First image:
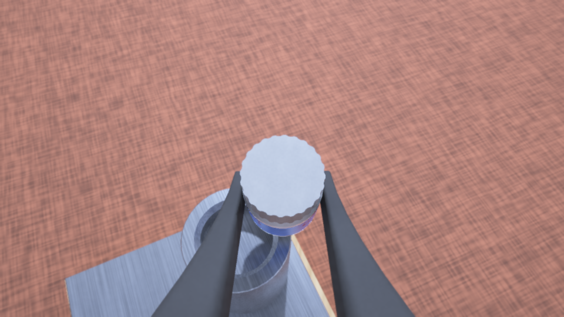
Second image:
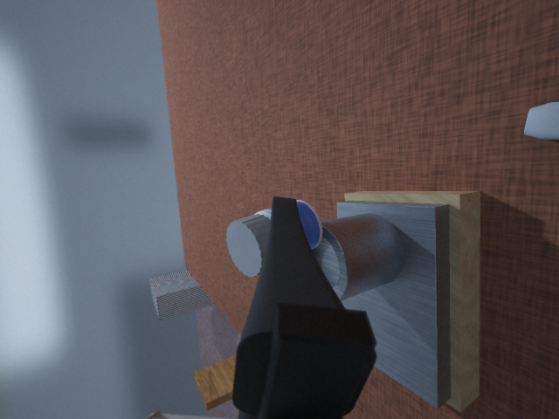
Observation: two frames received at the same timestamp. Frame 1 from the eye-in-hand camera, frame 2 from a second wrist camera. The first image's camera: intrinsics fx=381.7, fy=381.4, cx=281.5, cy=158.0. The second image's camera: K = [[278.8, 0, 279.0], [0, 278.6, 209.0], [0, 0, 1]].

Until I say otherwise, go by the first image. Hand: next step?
Tilt the held part's rear end 2.5 degrees to the right and 12.7 degrees away from the viewer, pivoting on its leading end. Move the held part 19.0 mm to the left and 10.0 mm toward the viewer. Then guide it straight in.
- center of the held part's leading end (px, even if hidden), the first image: x=282, y=203
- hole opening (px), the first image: x=236, y=236
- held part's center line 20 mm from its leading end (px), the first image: x=282, y=190
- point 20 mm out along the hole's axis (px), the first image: x=231, y=215
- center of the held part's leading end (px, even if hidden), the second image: x=304, y=224
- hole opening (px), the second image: x=318, y=263
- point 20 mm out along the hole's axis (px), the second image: x=286, y=272
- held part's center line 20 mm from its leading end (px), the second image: x=276, y=235
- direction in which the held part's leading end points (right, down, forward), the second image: [0.73, -0.24, 0.64]
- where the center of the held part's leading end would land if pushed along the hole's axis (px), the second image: x=311, y=222
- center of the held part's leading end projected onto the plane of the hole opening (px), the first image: x=282, y=207
